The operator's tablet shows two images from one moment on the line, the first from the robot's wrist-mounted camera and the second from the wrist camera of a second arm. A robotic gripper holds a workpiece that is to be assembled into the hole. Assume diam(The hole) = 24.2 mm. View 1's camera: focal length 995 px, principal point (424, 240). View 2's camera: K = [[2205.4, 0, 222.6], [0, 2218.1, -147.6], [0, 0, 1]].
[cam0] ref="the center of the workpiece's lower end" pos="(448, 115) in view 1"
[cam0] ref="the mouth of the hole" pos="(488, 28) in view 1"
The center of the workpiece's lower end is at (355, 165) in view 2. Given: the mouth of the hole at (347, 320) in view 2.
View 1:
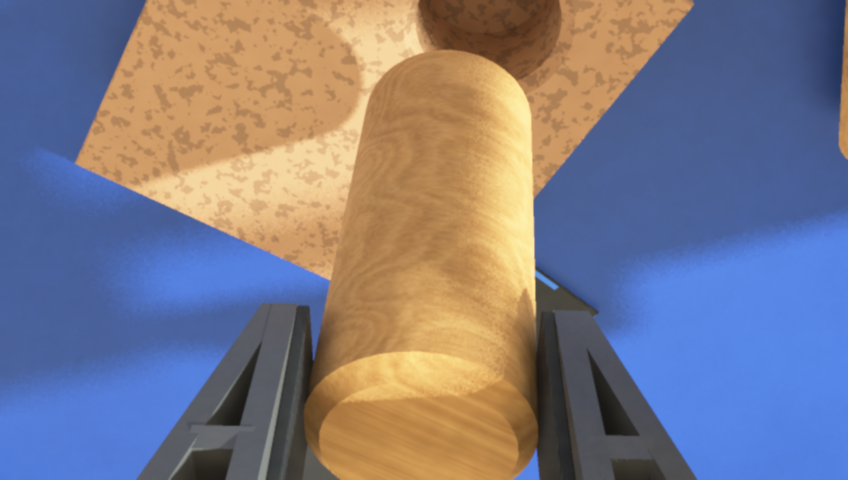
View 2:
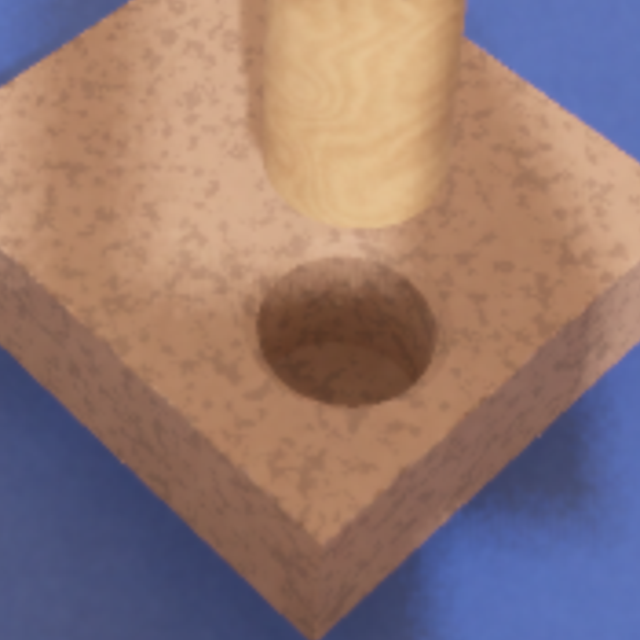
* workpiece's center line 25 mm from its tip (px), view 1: (438, 224)
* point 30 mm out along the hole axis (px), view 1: (490, 125)
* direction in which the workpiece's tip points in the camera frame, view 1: [0.07, -0.64, 0.76]
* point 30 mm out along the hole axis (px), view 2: (361, 176)
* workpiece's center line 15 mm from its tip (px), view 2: (360, 84)
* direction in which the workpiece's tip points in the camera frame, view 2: [0.00, 0.76, 0.65]
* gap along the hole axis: 24.5 mm
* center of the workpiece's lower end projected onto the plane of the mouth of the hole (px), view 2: (344, 282)
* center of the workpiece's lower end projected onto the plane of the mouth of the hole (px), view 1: (452, 37)

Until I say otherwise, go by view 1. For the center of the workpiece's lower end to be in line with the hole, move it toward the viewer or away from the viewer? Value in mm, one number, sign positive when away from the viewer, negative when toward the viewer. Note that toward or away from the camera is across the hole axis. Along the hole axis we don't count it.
-1.8

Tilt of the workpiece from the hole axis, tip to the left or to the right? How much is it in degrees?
2° right

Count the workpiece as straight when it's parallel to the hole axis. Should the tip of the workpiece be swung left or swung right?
It should be swung left.

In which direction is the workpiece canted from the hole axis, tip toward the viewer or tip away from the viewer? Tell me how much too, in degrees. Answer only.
2° toward

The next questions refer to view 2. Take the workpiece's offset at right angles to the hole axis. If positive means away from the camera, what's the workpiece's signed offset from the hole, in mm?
+6.1 mm

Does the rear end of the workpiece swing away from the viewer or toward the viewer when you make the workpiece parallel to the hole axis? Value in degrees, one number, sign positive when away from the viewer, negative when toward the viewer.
-2
